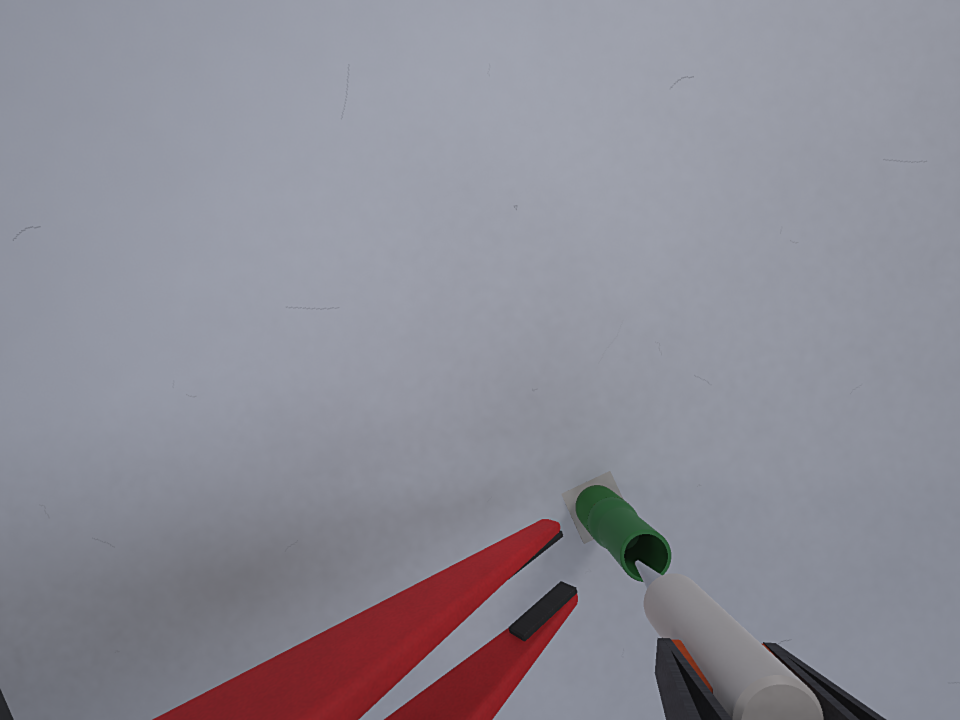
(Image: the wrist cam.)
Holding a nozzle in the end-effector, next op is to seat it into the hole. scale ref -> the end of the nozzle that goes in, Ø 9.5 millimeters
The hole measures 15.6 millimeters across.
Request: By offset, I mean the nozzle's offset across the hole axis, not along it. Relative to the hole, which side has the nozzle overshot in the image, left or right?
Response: Left
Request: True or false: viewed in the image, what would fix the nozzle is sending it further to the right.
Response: True
